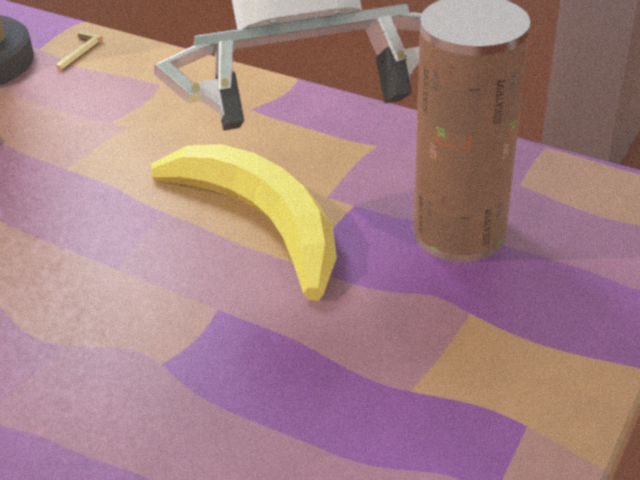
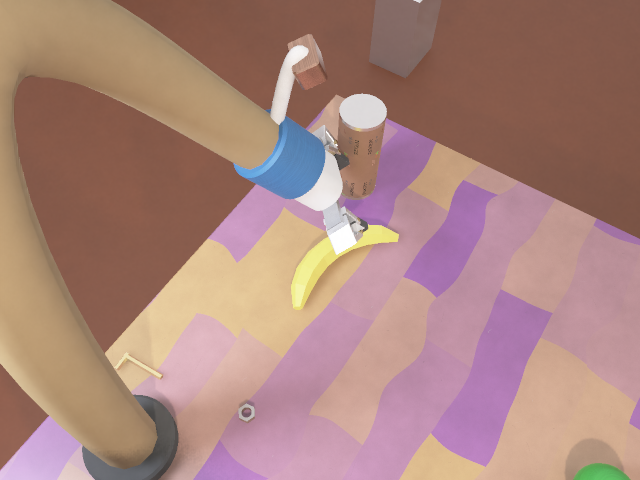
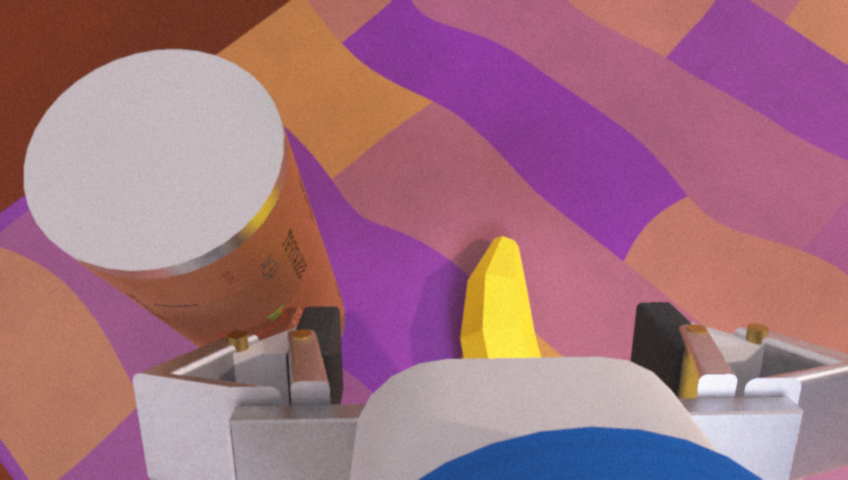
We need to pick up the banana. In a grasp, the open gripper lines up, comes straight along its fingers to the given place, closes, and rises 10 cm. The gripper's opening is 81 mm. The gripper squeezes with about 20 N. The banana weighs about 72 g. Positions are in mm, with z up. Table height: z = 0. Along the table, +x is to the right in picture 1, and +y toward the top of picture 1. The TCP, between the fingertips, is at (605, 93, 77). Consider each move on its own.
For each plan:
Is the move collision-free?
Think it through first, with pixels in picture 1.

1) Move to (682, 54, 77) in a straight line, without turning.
Path of the gripper's tip: (317, 112) to (469, 148)
Height above the table: 77 mm to 77 mm
After 4 mm, a finger hits the can at (426, 81).
Answer: No.

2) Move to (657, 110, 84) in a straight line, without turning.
Path of the gripper's tip: (317, 112) to (411, 82)
Height above the table: 77 mm to 84 mm
After 9 mm, a finger hits the can at (426, 87).
Answer: No.

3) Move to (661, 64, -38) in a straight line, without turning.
Path of the gripper's tip: (317, 112) to (419, 302)
Height above the table: 77 mm to -38 mm
After 9 mm, a finger hits the can at (425, 94).
Answer: No.
